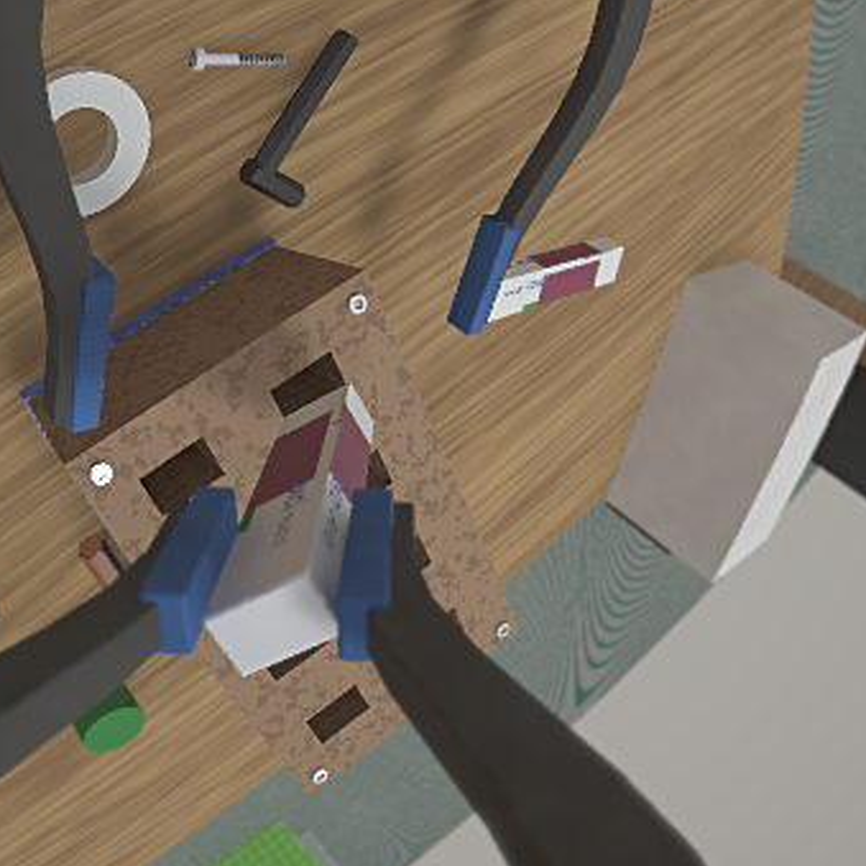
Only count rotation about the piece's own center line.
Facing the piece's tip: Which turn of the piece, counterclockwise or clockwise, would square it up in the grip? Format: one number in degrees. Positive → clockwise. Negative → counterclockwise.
-29
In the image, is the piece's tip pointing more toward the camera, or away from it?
Away
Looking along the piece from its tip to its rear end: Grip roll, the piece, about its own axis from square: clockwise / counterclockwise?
Clockwise
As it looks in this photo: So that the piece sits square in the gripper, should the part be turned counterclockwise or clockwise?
Clockwise
